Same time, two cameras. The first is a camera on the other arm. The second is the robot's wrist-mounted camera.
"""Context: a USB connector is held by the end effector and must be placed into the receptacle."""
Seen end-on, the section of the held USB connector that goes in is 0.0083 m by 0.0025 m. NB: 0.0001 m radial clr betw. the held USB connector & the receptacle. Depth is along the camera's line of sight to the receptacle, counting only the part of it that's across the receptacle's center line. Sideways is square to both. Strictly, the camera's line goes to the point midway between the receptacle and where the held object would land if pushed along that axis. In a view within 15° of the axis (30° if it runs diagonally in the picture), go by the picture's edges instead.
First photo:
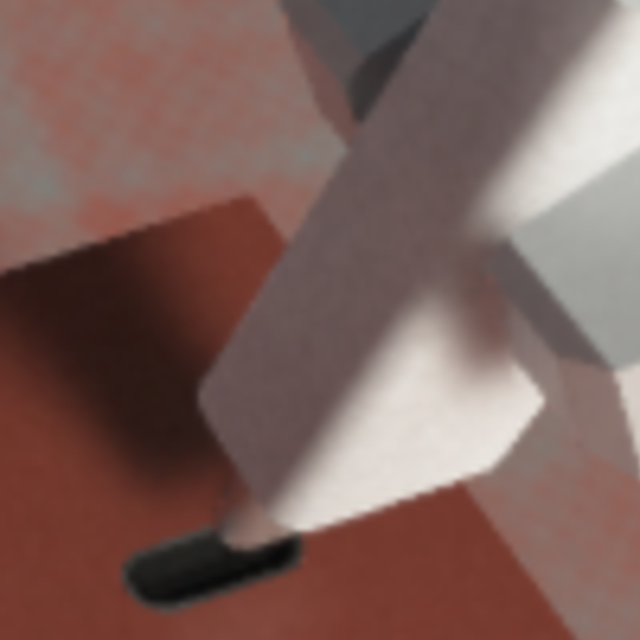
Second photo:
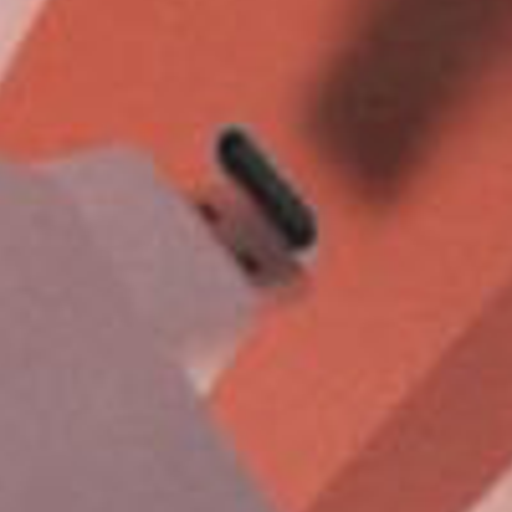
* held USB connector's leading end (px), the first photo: (290, 508)
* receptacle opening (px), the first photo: (213, 561)
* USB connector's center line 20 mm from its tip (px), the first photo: (461, 262)
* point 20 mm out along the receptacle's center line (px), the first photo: (353, 295)
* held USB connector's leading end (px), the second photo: (264, 240)
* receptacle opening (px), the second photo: (265, 190)
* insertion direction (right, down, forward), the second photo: [0.82, -0.15, 0.56]
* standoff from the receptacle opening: 3 mm
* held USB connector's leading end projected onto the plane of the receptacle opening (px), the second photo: (299, 232)
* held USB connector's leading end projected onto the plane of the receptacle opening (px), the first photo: (272, 542)
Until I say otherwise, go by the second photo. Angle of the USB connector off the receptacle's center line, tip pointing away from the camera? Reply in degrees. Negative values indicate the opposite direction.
-4
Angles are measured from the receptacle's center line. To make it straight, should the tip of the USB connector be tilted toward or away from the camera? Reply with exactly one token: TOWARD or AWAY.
AWAY
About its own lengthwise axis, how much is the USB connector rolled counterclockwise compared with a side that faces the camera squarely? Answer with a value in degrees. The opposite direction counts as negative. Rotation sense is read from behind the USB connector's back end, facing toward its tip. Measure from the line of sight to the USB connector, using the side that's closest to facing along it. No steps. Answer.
31
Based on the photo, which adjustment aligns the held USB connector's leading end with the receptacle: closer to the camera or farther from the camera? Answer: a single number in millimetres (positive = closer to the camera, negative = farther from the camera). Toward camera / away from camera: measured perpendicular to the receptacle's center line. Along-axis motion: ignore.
-2
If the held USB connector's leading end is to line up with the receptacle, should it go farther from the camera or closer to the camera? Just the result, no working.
farther
